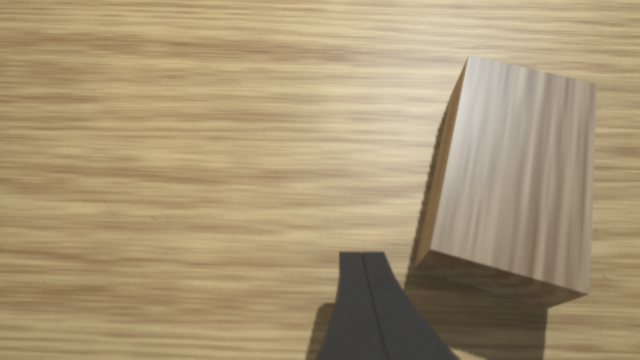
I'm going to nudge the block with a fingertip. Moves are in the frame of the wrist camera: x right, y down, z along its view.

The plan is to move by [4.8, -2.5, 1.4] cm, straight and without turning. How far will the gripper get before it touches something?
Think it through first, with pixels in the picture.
Path of the gripper's tip: [360, 277] to [531, 176]
Height above the table: 0.7 cm to 0.6 cm
After 1.0 cm, a finger hits the block at [430, 248].
Answer: About 1.0 cm

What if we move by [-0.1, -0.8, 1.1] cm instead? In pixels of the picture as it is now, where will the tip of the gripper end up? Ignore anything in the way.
[354, 239]
